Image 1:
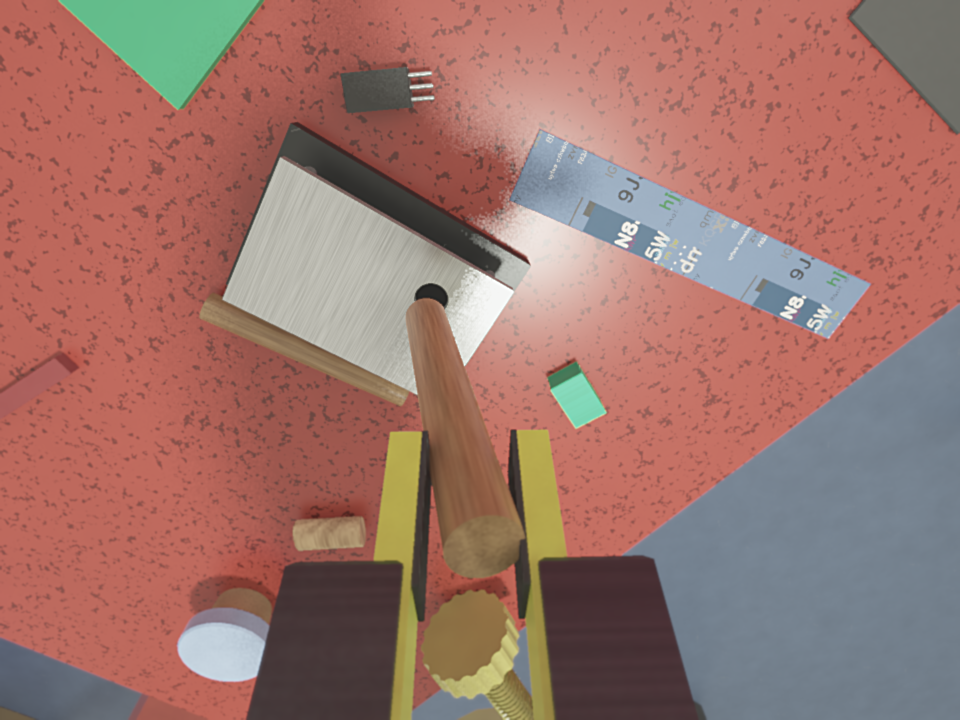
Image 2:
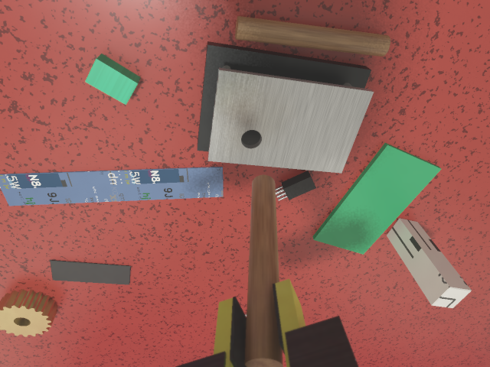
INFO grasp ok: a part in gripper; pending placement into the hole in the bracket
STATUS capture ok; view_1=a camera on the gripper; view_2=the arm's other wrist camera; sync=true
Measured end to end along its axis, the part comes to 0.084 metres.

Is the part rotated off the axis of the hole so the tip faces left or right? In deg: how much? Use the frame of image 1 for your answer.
Left, 9°
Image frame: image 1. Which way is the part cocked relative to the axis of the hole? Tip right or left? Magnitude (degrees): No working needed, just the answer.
Left, 9°
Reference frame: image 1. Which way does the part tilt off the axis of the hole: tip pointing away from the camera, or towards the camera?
Away
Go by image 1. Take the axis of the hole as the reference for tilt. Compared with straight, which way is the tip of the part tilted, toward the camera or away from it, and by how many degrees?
Away from the camera, 3°
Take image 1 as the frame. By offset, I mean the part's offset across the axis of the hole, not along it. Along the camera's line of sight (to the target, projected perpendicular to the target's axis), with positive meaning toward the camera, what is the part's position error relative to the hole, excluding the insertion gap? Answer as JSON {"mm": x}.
{"mm": 7}
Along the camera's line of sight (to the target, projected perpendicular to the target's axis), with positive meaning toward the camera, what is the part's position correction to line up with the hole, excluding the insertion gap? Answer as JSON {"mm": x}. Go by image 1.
{"mm": -7}
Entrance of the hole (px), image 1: [431, 299]
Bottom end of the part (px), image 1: [425, 317]
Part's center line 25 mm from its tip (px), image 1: [435, 357]
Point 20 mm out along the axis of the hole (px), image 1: [427, 322]
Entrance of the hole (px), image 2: [251, 139]
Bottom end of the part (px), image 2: [263, 183]
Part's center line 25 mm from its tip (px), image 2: [263, 220]
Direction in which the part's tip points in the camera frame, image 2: [0.04, -0.63, 0.77]
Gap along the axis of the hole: 33 mm
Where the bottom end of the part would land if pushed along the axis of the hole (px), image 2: [254, 150]
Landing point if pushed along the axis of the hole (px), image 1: [432, 278]
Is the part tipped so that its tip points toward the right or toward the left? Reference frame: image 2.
Its tip points toward the right.
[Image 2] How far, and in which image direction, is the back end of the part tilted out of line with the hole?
9° to the left
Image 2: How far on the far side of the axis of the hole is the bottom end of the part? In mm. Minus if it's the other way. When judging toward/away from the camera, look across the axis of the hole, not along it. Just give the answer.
7
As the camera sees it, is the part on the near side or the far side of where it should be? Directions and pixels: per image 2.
the far side
